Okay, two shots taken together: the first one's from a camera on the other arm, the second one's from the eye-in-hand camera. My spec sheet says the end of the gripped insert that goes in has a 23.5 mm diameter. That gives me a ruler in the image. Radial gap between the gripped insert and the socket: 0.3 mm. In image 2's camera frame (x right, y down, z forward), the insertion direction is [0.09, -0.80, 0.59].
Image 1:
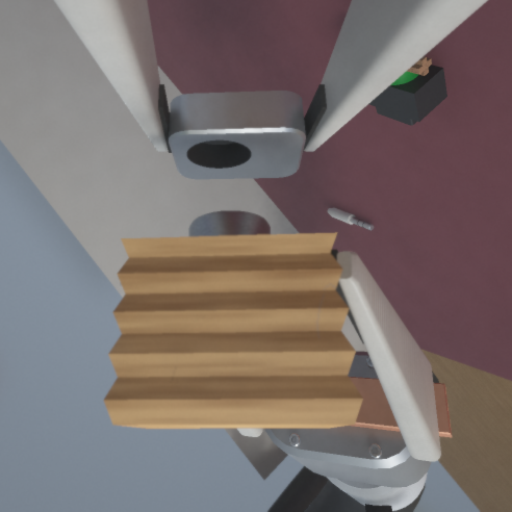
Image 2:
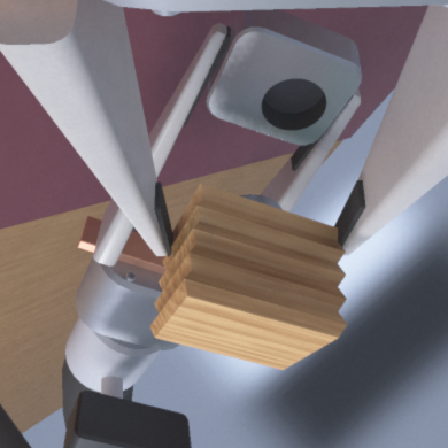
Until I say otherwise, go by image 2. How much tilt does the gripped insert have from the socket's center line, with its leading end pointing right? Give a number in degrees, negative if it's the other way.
2.8
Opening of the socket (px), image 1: [218, 155]
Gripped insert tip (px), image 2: [252, 213]
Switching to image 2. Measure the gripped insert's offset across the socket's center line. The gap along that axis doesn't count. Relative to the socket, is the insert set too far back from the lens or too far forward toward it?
Too far back from the lens, 20.7 mm.
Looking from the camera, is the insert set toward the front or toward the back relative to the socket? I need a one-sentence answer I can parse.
It is set toward the back.
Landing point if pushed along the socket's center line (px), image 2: [255, 147]
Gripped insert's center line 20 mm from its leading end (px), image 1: [231, 297]
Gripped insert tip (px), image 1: [229, 226]
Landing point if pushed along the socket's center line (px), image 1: [228, 121]
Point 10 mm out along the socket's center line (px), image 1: [219, 180]
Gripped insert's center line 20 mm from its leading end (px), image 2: [248, 259]
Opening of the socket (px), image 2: [293, 105]
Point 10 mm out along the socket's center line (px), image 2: [294, 123]
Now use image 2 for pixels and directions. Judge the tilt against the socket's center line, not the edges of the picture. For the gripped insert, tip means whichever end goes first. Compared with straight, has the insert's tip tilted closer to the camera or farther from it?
Closer to the camera.
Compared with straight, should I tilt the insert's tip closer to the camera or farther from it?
Farther from the camera.
